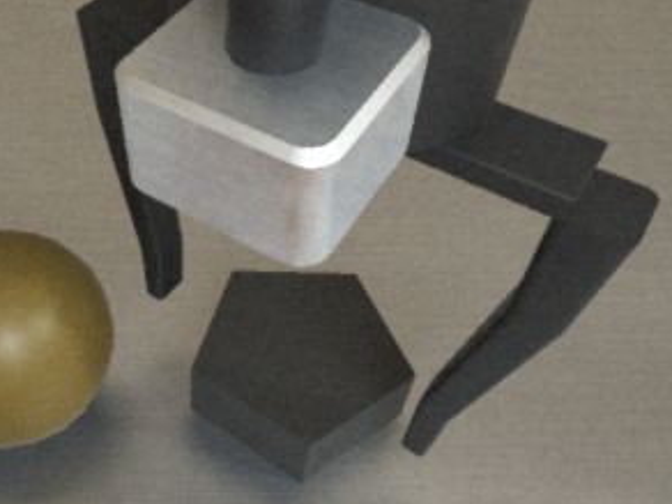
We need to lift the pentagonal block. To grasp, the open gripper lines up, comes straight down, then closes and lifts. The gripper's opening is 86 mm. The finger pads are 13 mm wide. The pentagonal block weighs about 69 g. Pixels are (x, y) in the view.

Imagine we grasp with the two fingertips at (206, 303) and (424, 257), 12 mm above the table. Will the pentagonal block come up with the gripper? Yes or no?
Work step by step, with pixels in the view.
Way in: clear.
The fingers overlap it by 11 mm from their tips.
They only catch its edge, so the first finger pushes it aside.
Answer: No
